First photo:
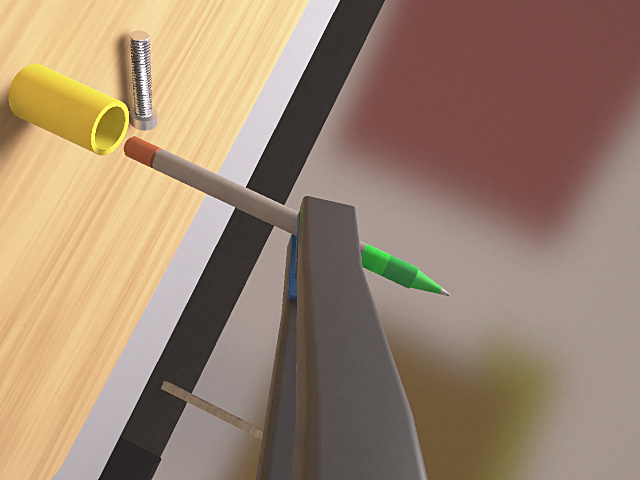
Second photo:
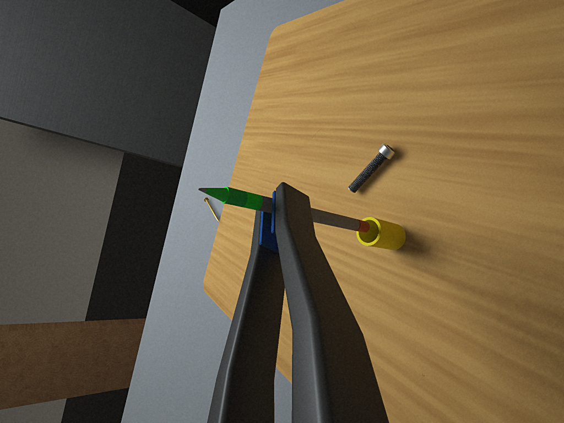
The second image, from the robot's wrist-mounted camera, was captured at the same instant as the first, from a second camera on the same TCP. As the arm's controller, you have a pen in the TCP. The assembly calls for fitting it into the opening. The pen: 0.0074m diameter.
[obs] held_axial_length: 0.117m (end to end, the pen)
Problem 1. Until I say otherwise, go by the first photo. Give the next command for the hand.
It's lined up and straight, so slide it straight in.
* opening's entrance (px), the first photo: (110, 128)
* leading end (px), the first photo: (128, 145)
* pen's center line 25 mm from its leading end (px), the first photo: (194, 175)
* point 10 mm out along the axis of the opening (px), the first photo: (137, 140)
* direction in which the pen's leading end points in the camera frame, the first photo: [-0.90, -0.42, 0.08]
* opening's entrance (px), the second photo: (368, 231)
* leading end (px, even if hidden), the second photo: (365, 227)
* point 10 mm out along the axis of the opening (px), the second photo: (359, 229)
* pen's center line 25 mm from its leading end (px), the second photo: (341, 221)
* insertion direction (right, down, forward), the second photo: [0.76, 0.17, 0.63]
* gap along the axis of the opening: 7 mm
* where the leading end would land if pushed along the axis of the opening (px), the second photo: (371, 228)
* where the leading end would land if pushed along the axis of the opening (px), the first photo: (110, 136)
